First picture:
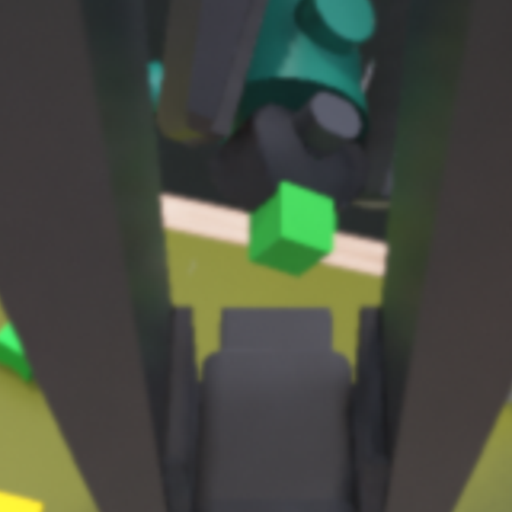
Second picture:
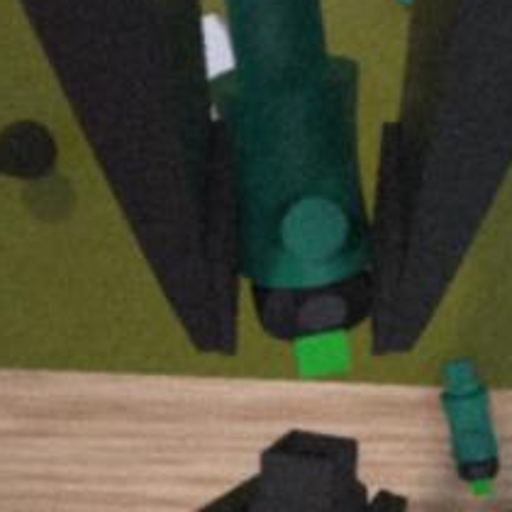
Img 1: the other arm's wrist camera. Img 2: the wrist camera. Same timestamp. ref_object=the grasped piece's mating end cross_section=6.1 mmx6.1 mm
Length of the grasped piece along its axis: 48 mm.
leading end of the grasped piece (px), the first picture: (290, 257)
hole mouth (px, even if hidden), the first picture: (276, 342)
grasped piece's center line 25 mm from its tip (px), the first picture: (290, 41)
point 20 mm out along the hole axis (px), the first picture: (276, 198)
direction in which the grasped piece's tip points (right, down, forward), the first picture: [0.00, 0.96, -0.27]
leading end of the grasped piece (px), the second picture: (320, 362)
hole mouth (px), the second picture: (309, 444)
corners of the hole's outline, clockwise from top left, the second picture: (273, 449), (296, 432), (344, 440), (324, 458)
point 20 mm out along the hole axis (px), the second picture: (311, 293)
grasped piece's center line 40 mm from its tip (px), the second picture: (279, 45)
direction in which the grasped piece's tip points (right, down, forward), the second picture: [0.10, 0.87, 0.47]
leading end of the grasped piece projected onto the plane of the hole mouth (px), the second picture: (319, 446)
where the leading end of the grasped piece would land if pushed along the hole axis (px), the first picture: (291, 341)
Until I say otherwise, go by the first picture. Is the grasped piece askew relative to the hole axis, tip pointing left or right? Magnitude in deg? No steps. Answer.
0°
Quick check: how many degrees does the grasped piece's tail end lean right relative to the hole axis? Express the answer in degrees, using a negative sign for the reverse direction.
0
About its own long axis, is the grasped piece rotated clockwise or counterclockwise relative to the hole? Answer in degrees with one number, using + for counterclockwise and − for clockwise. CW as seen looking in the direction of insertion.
33
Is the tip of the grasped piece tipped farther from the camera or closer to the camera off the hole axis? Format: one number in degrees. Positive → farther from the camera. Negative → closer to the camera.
18
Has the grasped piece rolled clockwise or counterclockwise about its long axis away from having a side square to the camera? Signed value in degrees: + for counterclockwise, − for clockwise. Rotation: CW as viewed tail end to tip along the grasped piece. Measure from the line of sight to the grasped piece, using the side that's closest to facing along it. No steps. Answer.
34
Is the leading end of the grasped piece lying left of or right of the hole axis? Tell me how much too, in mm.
right, 1.4 mm
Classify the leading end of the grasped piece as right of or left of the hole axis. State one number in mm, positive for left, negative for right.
-1.4
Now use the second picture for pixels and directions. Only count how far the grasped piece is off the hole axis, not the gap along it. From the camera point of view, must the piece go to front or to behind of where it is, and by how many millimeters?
To behind, 0.6 mm
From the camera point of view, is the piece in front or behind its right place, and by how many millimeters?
In front, 0.6 mm
